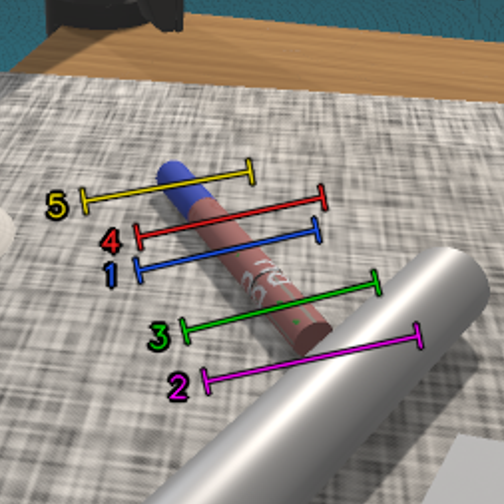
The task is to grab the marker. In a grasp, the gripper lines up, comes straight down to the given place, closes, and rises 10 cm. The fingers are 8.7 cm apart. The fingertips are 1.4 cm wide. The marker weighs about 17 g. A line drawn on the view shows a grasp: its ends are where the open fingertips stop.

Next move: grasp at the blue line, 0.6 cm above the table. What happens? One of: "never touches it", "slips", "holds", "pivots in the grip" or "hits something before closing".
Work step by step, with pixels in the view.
Open fingertips: (138, 270) and (316, 230)
Way in: clear.
The fingers overlap it by 1.0 cm from their tips.
Width at the pads: 1.6 cm
Once gripped, the pads press on it head-on.
Weight: about 17 g
Center of mass: (231, 245), 0.0 cm horizontally from the middle of where it's gripped
The pads can hold that.
Answer: holds
